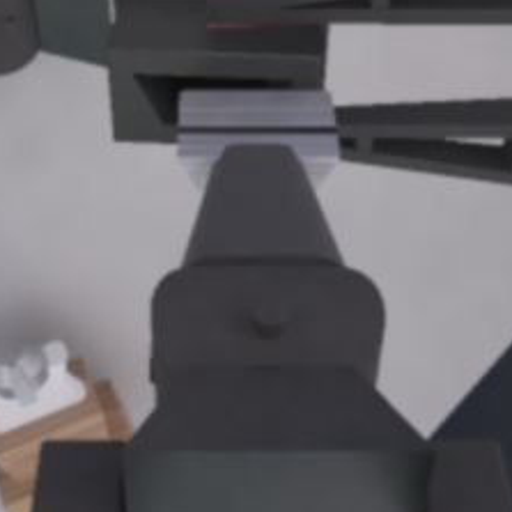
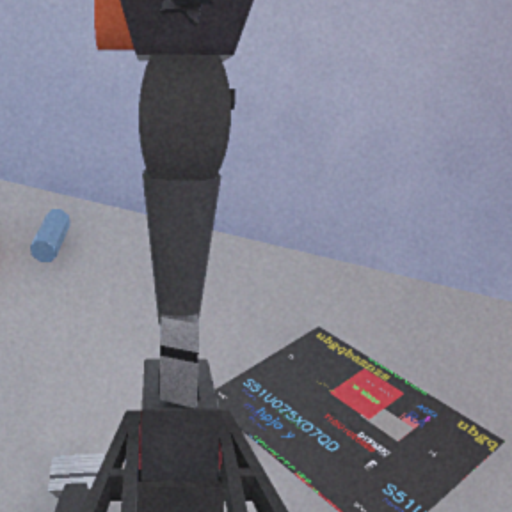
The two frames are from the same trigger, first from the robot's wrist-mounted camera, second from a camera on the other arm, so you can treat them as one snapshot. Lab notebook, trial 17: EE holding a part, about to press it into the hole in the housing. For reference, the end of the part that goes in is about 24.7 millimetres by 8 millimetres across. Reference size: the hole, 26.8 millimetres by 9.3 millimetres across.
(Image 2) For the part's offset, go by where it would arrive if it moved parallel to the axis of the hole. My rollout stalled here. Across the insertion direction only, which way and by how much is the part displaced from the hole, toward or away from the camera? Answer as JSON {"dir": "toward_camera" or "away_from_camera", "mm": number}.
{"dir": "toward_camera", "mm": 7}
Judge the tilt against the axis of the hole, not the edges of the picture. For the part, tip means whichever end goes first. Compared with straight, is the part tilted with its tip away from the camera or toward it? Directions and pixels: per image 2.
It's tilted with its tip away from the camera.
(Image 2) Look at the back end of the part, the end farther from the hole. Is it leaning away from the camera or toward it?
Toward it
